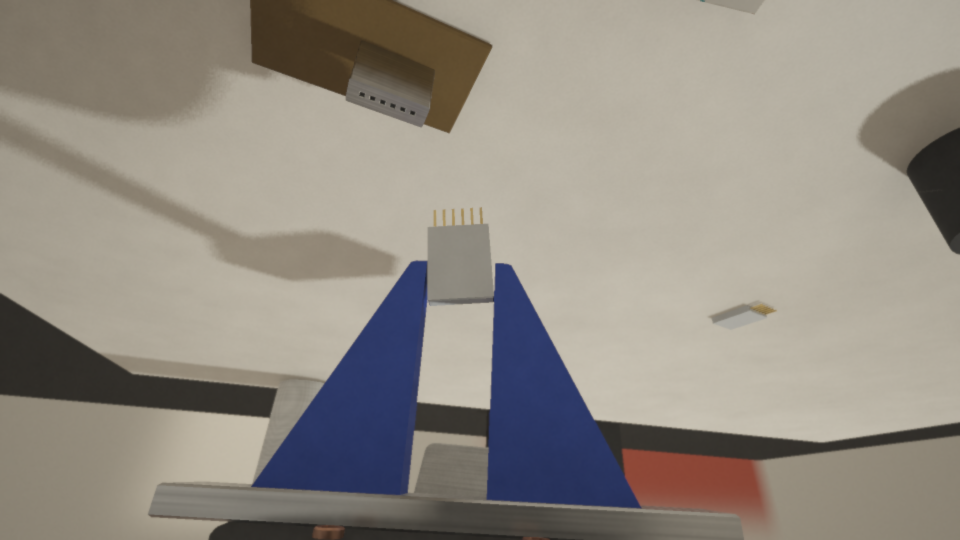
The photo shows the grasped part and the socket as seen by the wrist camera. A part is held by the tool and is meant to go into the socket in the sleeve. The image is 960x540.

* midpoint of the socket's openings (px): (387, 104)
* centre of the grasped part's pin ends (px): (457, 209)
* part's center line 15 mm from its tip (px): (459, 256)
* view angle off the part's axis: 55 degrees
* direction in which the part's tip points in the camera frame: [-0.06, -0.89, 0.46]
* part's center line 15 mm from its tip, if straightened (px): (453, 255)
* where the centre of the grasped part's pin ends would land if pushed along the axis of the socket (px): (461, 171)
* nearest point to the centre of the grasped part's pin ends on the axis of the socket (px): (378, 144)

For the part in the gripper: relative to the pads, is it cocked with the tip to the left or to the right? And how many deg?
6 degrees left

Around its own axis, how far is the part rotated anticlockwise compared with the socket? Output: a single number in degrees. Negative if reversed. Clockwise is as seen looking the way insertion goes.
25

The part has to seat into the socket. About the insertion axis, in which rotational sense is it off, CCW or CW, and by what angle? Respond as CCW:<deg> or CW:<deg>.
CCW:25

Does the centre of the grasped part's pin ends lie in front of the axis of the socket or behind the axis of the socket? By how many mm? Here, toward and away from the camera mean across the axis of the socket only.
19.2 mm behind

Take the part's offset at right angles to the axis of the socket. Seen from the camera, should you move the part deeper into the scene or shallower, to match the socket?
Shallower
